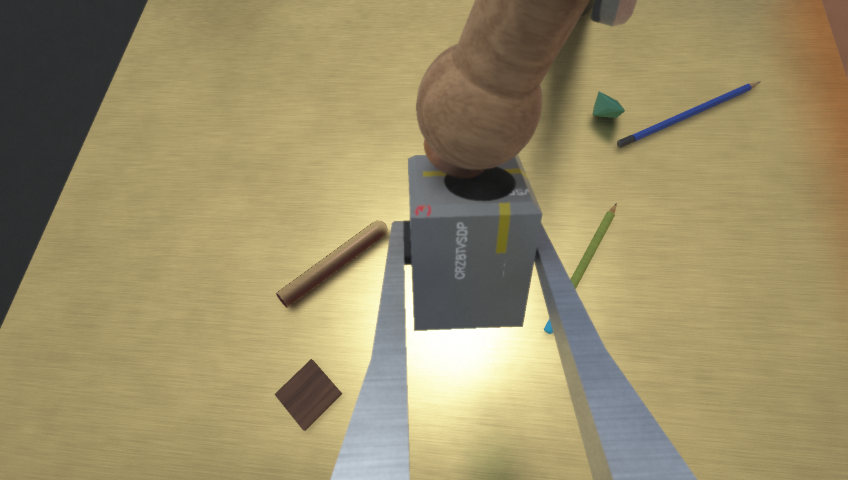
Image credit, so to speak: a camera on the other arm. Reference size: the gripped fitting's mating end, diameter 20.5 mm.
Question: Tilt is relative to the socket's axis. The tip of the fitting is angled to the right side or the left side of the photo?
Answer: It is angled to the left side.
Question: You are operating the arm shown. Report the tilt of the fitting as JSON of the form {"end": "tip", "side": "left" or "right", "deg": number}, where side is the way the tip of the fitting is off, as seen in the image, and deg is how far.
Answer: {"end": "tip", "side": "left", "deg": 19.1}
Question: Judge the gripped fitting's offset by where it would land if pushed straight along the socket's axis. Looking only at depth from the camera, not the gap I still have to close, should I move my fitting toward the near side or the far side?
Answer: Toward the near side.
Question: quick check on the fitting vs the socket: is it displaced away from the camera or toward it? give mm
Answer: away from the camera, 7.3 mm
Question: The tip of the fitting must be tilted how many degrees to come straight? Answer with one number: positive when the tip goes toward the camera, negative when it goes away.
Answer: +13.6°
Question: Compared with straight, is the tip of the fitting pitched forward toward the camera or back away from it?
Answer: The tip is pitched back away from the camera.
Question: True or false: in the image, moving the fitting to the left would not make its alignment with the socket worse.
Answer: False
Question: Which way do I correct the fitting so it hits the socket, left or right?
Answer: right
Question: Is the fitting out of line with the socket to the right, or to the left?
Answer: left
